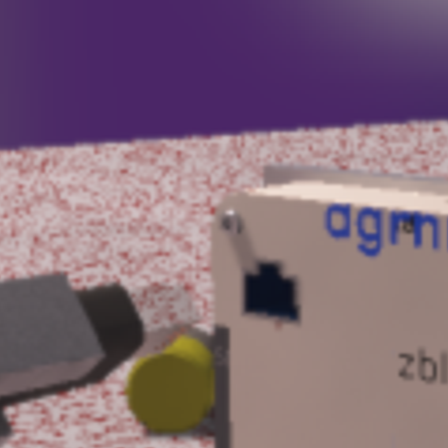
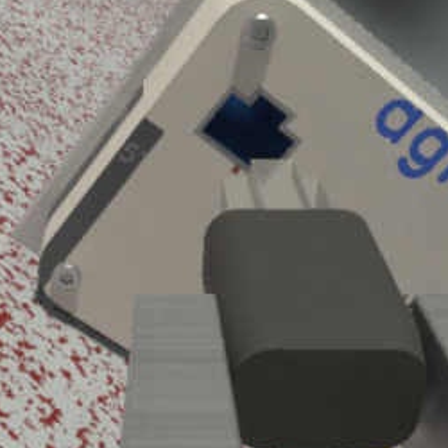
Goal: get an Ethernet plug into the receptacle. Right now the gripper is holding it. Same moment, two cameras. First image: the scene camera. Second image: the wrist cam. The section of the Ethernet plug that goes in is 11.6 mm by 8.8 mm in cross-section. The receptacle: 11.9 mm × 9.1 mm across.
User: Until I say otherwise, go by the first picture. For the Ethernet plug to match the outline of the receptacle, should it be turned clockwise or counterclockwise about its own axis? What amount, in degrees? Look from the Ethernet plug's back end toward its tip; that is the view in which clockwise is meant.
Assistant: 36 deg clockwise
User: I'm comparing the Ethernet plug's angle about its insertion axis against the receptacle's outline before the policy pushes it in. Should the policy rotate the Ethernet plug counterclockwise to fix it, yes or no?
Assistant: No.
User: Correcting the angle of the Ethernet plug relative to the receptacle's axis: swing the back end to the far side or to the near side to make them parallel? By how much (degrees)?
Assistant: 0 deg
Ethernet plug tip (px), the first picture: (173, 318)
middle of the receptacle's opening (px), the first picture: (270, 296)
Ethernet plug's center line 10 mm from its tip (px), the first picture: (130, 328)
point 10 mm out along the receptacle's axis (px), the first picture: (230, 305)
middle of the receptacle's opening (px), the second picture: (248, 136)
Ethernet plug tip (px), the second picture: (267, 201)
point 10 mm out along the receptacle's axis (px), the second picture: (255, 161)
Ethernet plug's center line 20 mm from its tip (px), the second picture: (290, 277)
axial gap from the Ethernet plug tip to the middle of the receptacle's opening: 23.8 mm
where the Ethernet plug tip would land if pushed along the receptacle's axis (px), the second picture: (248, 136)
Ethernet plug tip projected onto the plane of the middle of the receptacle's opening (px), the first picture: (270, 296)
